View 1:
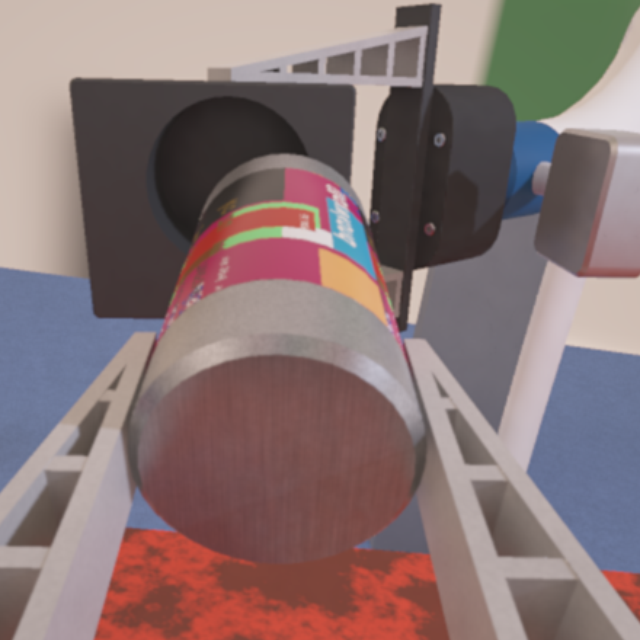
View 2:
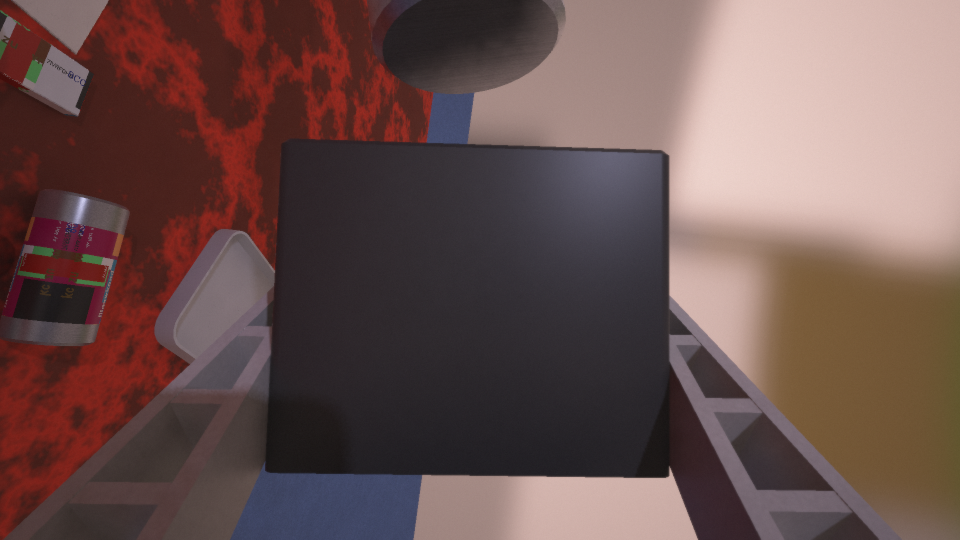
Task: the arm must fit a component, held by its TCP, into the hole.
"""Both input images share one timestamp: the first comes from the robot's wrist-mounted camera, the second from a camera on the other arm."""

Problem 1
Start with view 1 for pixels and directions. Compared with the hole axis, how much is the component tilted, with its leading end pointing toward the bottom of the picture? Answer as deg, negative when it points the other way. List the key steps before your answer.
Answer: Leading end at (284, 237)
50 mm back along its center line: (280, 331)
If it were straight, that would be at (294, 293)
The difference has a component of 39.0 px toward the bottom of the picture
At about 4.84 px/mm, that's 39.0 / 4.84 = 8.1 mm
Its tail end leans asin(8.1 / 50) = 9° that way, so its leading end points toward the top of the picture
Answer: -9
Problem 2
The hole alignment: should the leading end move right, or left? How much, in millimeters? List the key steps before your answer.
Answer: Leading end at (284, 237), hole at (230, 186)
Gap along the axis ≈ 29.0 mm
Pushed straight in, it lands at (280, 217)
Its miss has a component of 49.5 px right
Scale that way ≈ 3.31 px/mm
Offset = 49.5 / 3.31 = 15.0 mm
Answer: 15.0 mm left
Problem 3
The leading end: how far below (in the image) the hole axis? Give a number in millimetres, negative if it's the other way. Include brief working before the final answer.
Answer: Leading end at (284, 237), hole at (230, 186)
Gap along the axis ≈ 29.0 mm
Pushed straight in, it lands at (280, 217)
Its miss has a component of 30.7 px toward the bottom of the picture
Scale that way ≈ 3.38 px/mm
Offset = 30.7 / 3.38 = 9.1 mm
Answer: 9.1
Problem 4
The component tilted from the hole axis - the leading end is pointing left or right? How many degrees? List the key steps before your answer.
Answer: Leading end at (284, 237)
50 mm back along its center line: (280, 331)
If it were straight, that would be at (294, 293)
The difference has a component of 13.0 px left
At about 5.09 px/mm, that's 13.0 / 5.09 = 2.6 mm
Its tail end leans asin(2.6 / 50) = 3° that way, so its leading end points right
Answer: 3° right
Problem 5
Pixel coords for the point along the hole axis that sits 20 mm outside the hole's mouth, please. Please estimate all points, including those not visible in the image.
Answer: (227, 197)
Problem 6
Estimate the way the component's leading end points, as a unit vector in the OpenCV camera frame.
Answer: [0.01, -0.55, 0.83]
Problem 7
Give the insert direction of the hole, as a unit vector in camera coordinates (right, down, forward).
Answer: [-0.04, -0.41, 0.91]
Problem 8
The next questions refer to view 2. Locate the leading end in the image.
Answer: (471, 49)
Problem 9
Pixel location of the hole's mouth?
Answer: (502, 190)
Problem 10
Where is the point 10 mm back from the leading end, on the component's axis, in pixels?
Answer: (465, 9)
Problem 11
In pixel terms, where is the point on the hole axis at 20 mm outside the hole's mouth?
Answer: (503, 115)
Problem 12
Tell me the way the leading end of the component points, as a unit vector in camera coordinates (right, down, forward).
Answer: [0.14, 0.99, -0.10]
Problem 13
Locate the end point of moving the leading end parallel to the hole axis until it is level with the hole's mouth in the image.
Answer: (468, 173)
